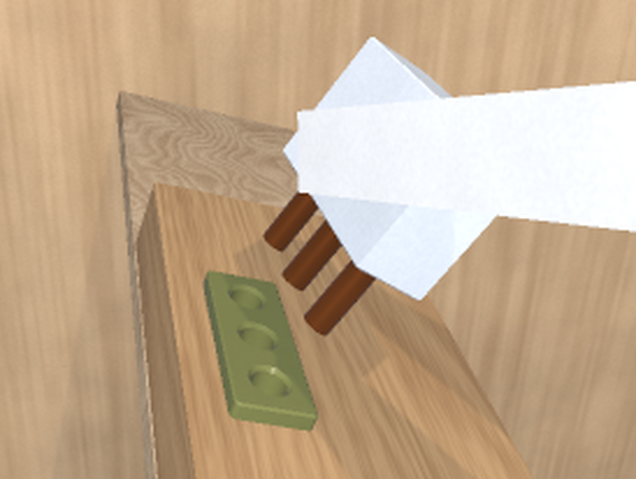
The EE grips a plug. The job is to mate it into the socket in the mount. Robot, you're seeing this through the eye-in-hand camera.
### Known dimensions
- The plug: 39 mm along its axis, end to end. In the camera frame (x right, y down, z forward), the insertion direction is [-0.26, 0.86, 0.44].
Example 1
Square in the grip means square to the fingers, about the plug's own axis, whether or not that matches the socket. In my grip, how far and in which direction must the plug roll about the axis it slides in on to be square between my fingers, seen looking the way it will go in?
18.7° counterclockwise
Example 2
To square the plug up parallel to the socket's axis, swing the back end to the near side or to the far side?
Near side
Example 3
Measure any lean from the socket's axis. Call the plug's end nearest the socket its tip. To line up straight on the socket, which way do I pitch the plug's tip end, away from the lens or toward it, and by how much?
Away from the lens, 9.7°
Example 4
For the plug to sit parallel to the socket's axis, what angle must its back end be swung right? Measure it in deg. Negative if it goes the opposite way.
-16.8
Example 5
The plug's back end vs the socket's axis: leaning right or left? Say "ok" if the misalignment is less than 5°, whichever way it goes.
Right
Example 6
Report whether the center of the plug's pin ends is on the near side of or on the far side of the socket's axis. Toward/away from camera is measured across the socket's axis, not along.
Near side
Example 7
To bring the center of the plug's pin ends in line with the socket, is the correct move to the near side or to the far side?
Far side
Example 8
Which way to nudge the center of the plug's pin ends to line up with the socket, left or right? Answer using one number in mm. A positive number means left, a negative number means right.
+2.1
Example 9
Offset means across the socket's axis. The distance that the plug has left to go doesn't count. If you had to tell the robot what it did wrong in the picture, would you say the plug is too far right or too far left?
I'd say it's too far right.
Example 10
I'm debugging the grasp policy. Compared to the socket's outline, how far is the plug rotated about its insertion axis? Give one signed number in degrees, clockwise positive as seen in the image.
-5.7°
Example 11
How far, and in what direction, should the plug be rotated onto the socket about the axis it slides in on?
5.7 degrees clockwise
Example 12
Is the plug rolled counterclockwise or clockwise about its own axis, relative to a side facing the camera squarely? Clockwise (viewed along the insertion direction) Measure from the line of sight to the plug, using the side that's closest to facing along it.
Counterclockwise
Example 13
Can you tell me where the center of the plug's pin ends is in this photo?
(293, 281)
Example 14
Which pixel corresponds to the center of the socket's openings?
(258, 335)
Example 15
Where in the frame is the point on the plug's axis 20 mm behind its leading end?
(368, 190)
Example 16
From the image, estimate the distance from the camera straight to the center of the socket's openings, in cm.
16.4 cm
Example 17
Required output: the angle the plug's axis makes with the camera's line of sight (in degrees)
71.8
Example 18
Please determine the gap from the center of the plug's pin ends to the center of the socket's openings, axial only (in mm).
13.5
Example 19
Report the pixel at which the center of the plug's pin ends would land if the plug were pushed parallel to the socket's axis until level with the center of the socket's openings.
(267, 344)
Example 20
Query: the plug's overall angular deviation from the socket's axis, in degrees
19.3
